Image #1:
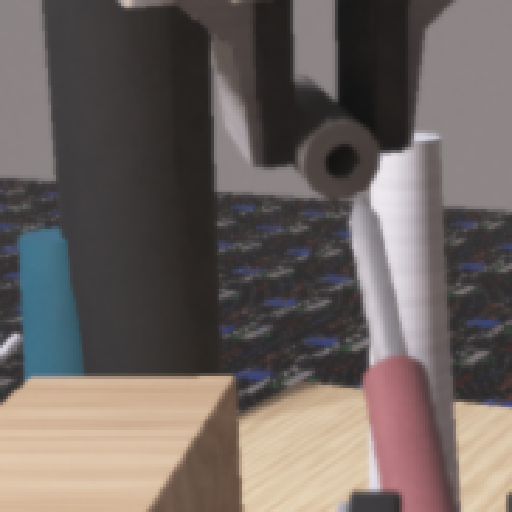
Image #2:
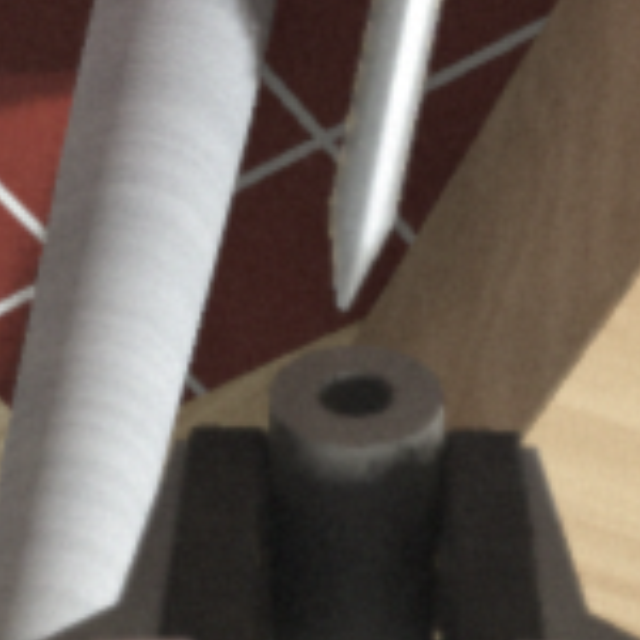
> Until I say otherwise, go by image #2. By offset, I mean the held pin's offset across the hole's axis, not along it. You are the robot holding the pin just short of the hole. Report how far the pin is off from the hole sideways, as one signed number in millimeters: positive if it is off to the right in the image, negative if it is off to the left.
-1.0 mm

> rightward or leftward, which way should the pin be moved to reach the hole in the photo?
rightward

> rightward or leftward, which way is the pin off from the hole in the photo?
leftward

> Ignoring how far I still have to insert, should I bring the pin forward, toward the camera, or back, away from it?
I should bring it forward.

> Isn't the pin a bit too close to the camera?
No

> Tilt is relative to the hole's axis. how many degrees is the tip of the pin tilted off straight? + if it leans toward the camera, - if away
+16°

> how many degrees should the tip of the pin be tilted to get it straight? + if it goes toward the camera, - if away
-16°

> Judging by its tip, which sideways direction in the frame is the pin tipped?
Left

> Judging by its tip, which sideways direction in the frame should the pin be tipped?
Right

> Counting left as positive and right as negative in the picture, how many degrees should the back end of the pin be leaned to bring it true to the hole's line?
11°
